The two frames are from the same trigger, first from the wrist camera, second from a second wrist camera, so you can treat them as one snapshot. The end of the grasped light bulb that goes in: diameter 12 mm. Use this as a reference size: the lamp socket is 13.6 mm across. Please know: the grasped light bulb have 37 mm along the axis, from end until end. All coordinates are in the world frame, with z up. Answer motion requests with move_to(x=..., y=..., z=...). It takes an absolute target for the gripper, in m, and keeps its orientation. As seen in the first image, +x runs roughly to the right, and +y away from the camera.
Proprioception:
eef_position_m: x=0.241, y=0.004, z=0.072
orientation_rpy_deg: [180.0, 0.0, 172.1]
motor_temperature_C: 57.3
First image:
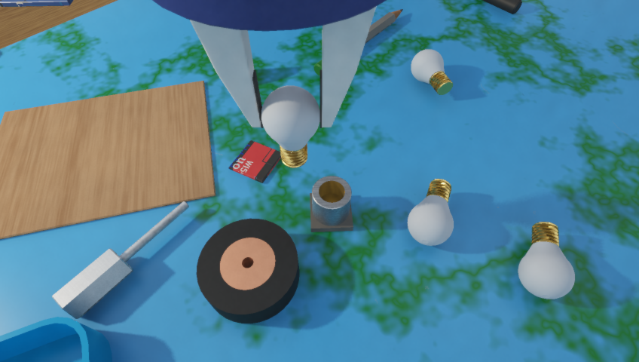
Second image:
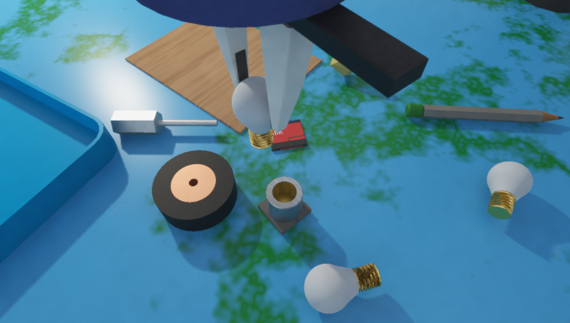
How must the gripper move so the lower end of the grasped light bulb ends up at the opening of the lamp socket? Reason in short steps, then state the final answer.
Now at x=0.241, y=0.004, z=0.072
Move by x=0.017, y=-0.001, z=-0.029
x: 0.241 + 0.017 = 0.258
y: 0.004 - 0.001 = 0.003
z: 0.072 - 0.029 = 0.043
Answer: move_to(x=0.258, y=0.003, z=0.043)
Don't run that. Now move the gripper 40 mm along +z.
move_to(x=0.241, y=0.004, z=0.112)
